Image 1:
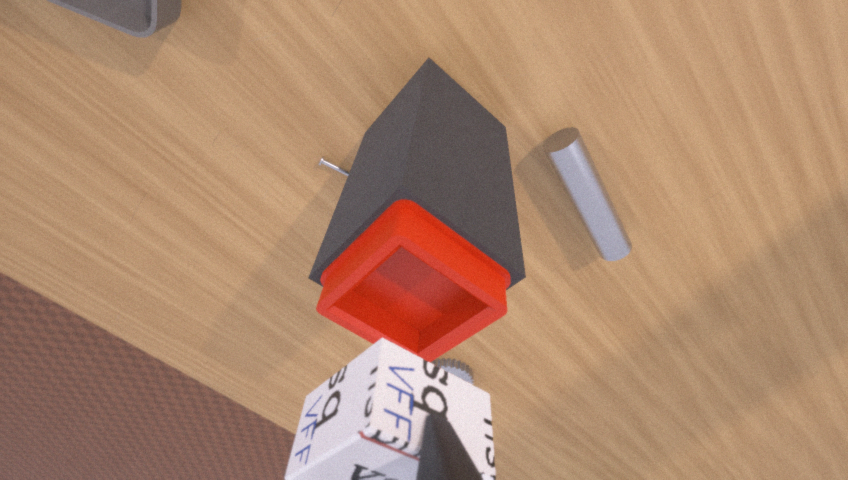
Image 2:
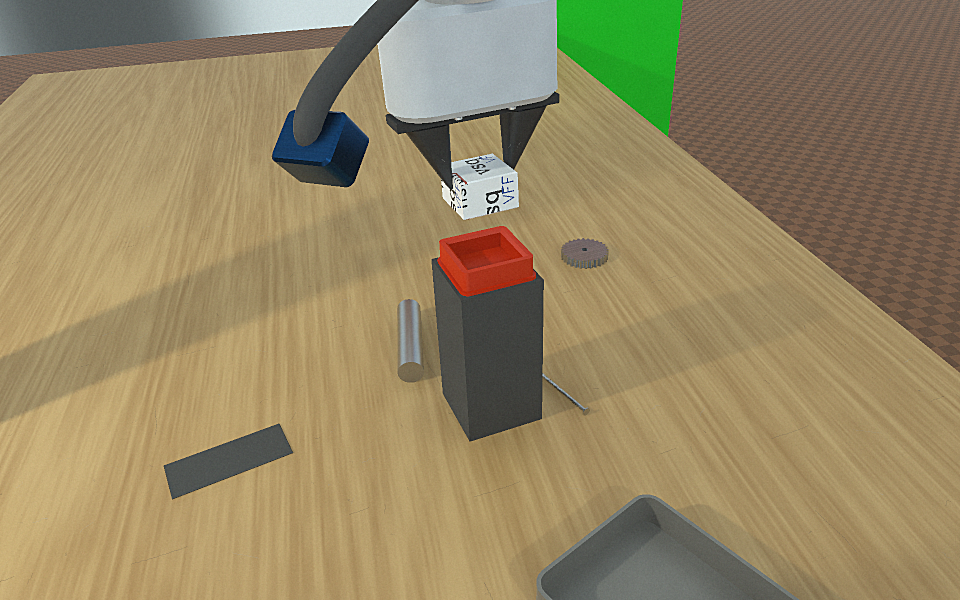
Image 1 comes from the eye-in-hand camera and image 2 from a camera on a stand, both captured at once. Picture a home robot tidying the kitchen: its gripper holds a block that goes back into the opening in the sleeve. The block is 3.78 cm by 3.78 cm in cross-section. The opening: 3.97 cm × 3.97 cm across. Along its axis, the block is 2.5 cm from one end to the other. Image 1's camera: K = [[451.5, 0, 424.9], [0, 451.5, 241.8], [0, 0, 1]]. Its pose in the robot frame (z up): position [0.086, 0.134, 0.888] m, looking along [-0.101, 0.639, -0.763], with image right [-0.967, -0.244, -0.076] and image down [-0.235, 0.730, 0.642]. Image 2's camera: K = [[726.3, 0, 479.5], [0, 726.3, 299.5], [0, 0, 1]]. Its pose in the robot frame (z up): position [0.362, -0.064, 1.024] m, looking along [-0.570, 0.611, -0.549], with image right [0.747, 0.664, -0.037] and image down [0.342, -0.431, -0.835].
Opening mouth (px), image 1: (409, 310)
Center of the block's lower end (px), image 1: (396, 392)
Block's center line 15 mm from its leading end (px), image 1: (391, 443)
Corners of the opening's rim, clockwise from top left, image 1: (333, 310), (400, 251), (489, 310), (416, 357)
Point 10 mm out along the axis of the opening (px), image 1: (406, 332)
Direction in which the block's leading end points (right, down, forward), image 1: [0.04, -0.65, 0.76]
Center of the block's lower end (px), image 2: (480, 203)
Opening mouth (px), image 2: (485, 248)
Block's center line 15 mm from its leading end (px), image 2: (478, 182)
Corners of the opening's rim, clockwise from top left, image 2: (447, 241), (500, 229), (523, 255), (468, 268)
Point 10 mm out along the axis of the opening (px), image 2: (484, 235)
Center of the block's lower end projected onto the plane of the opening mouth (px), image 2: (482, 251)
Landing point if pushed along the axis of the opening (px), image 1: (409, 301)
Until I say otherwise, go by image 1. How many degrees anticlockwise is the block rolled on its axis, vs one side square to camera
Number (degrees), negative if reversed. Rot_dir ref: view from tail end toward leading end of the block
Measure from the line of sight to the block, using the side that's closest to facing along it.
-34
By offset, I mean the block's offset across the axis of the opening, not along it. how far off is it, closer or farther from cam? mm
closer, 4.6 mm
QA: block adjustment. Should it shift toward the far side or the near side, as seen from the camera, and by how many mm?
Far side, 4.6 mm
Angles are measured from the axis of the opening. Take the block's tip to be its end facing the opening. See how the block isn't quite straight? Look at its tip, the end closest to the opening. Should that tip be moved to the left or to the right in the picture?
Right
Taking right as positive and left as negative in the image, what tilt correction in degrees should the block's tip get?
2°
